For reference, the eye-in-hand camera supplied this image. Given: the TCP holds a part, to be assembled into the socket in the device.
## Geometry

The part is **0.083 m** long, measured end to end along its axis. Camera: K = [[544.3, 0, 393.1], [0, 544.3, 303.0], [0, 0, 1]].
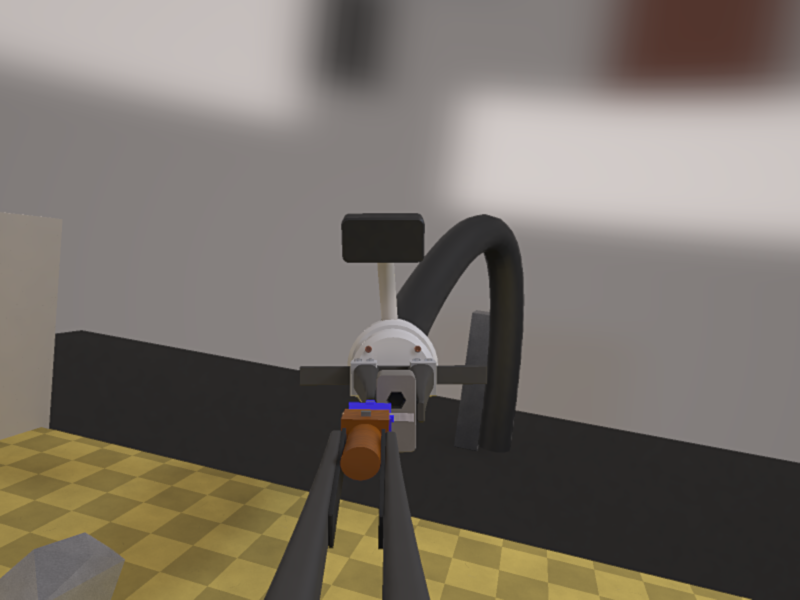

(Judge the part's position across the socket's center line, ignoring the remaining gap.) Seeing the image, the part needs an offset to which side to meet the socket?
The right

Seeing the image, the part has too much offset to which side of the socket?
The left

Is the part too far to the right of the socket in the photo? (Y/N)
N

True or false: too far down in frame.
True
